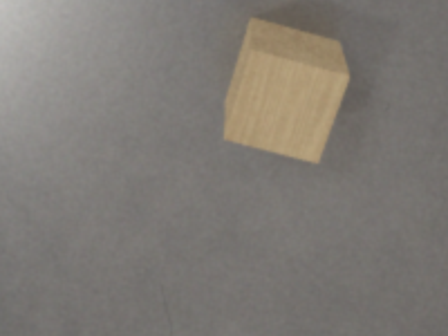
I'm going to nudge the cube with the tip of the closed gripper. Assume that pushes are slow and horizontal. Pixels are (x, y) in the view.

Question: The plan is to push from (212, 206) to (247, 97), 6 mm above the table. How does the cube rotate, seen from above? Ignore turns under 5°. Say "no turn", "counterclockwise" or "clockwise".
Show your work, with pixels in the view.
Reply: In the view, it goes mostly up.
The center of mass is at (283, 88). Projected to the push's height, it's at (282, 77).
The push's line passes left of the center of mass.
Pushing up, left of the center of mass, turns it clockwise.
Answer: clockwise
